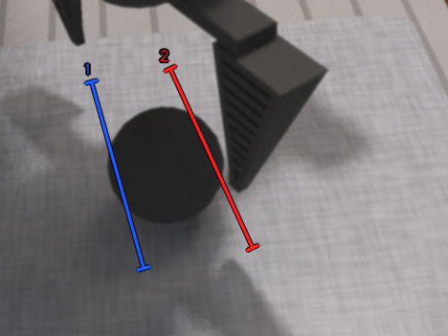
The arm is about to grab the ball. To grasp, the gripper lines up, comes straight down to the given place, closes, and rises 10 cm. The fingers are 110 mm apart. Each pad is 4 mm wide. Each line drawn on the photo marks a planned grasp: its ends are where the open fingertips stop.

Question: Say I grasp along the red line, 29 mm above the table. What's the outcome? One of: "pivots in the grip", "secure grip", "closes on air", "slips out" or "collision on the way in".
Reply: slips out
